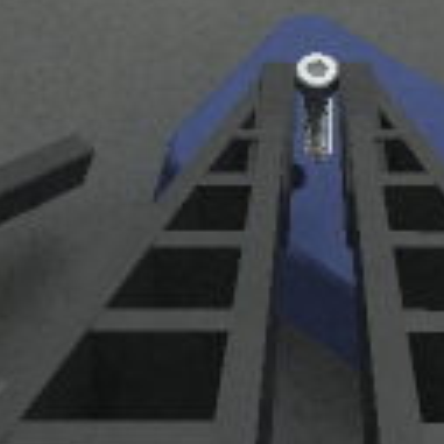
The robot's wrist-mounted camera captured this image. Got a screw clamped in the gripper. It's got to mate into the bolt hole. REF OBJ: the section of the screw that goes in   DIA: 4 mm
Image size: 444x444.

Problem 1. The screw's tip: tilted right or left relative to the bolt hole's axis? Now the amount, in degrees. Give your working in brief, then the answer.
Tip at (317, 152)
10 mm back along its center line: (316, 109)
If it were straight, that would be at (335, 109)
The difference has a component of 16.8 px left
At about 6.82 px/mm, that's 16.8 / 6.82 = 2.5 mm
Its rear end leans asin(2.5 / 10) = 14° that way, so its tip points right
Final answer: Right, 14°
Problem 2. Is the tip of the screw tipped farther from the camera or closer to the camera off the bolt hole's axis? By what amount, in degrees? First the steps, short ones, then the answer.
Tip at (317, 152)
10 mm back along its center line: (316, 109)
If it were straight, that would be at (335, 109)
The difference has a component of 6.2 px closer to the camera
At about 4.9 px/mm, that's 6.2 / 4.9 = 1.3 mm
Its rear end leans asin(1.3 / 10) = 7° that way, so its tip points farther from the camera
Final answer: Farther, 7°
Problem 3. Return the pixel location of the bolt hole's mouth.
(290, 175)
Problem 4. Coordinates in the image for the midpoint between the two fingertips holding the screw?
(316, 84)
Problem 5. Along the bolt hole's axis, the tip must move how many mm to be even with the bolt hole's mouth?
7.1 mm
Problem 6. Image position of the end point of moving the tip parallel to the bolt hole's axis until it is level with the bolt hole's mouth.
(304, 180)
